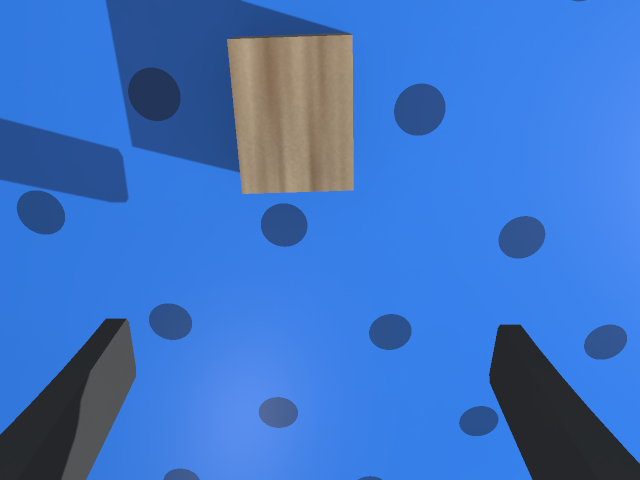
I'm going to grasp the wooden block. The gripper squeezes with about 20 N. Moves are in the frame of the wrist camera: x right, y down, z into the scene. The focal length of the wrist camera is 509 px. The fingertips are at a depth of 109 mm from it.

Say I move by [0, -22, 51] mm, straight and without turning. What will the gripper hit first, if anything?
The table

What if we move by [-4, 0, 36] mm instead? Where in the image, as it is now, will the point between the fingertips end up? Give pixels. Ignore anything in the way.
[302, 321]

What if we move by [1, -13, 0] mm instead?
[319, 289]
